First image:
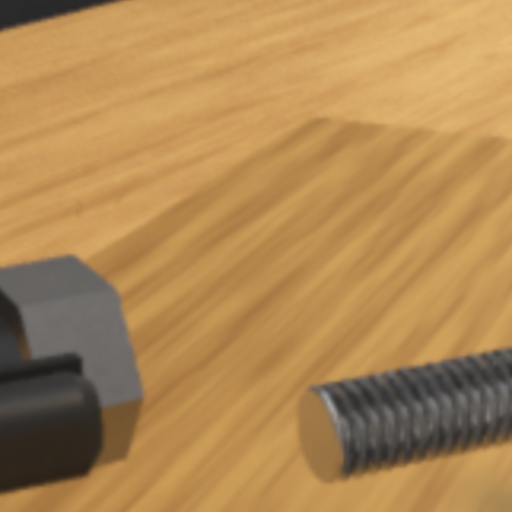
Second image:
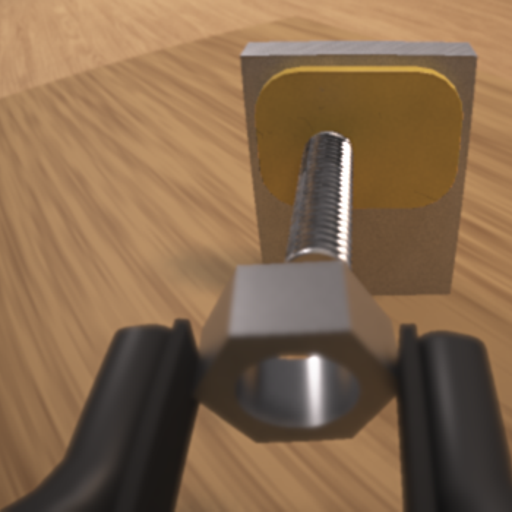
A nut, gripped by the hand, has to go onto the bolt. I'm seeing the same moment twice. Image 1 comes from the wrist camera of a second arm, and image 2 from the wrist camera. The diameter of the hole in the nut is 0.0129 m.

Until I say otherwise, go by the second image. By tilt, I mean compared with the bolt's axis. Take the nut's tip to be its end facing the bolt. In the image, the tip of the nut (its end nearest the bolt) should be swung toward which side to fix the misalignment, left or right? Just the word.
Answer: right
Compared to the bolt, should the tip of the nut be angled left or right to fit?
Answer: Right.
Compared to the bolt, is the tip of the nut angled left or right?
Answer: Left.
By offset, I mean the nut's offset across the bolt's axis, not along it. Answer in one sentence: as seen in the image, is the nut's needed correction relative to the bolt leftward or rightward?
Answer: Its needed correction is rightward.
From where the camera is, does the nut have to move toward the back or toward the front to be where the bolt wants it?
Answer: back
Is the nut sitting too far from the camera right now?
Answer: No
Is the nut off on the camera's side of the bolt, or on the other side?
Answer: the camera's side
